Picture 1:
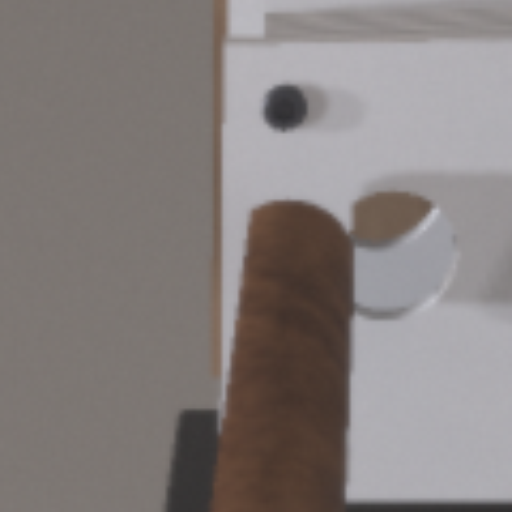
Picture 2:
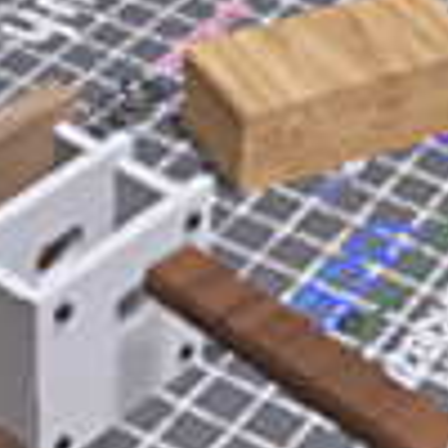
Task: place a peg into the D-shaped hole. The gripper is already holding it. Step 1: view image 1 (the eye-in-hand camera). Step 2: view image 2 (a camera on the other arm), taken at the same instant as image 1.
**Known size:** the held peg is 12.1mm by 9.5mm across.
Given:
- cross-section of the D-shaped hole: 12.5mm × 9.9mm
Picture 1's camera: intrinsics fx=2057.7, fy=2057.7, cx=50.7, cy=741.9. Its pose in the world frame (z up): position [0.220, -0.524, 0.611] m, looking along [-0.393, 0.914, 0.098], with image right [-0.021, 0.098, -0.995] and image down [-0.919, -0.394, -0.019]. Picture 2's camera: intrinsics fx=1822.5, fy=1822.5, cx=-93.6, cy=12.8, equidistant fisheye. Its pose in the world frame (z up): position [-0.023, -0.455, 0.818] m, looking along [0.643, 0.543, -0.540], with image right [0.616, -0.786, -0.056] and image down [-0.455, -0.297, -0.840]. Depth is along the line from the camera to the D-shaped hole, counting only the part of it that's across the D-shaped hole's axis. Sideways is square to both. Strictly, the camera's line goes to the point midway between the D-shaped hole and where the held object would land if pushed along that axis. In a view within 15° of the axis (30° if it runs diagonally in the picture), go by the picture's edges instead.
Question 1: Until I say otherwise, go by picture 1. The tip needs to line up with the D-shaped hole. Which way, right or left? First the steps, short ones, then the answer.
Tip at [287, 260], D-shaped hole at [389, 257]
Gap along the axis ≈ 5.0 mm
Pushed straight in, it lands at [287, 241]
Its miss has a component of 100.4 px left
Scale that way ≈ 10.89 px/mm
Offset = 100.4 / 10.89 = 9.2 mm
Answer: Right

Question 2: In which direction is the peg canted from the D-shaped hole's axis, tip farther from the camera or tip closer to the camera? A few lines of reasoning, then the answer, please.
If it were straight, the peg would be seen about 20° from end-on
It's seen about 26° from end-on
Its tail end leans 26 - 20 = 6° farther from the camera, so its tip points closer to the camera
Answer: Closer

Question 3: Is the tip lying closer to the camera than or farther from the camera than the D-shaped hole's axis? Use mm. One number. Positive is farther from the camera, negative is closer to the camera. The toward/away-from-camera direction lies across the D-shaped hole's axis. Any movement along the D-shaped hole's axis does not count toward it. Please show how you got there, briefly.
Picture 1: tip at [287, 260], D-shaped hole at [389, 257]
Picture 2: tip at [166, 267], D-shaped hole at [137, 299]
Let g be the gap along the axis, d the offset away from picture 1's camera, and s the offset to the right in picture 1
s ≈ -9.2 mm
In picture 1 it looks -1.2 mm out along the axis: 0.34 g + 0.94 d + 0.06 s = -1.2
In picture 2 it looks 1.3 mm out along the axis: 0.87 g - 0.27 d + 0.41 s = 1.3
Solving: g = 5.0 mm, d = -2.5 mm
Answer: -2.5

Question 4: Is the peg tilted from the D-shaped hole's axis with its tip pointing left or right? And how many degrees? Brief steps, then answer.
Tip at [287, 260]
30 mm back along its center line: [272, 427]
If it were straight, that would be at [289, 393]
The difference has a component of 20.2 px left
At about 12.7 px/mm, that's 20.2 / 12.7 = 1.6 mm
Its tail end leans asin(1.6 / 30) = 3° that way, so its tip points right
Answer: 3° right
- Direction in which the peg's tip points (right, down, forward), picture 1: [0.13, -0.63, 0.77]
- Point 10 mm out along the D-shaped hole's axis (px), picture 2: [179, 325]
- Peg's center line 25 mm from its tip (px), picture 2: [267, 336]
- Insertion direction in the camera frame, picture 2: [-0.67, -0.37, 0.64]
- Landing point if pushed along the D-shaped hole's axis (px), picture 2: [145, 254]
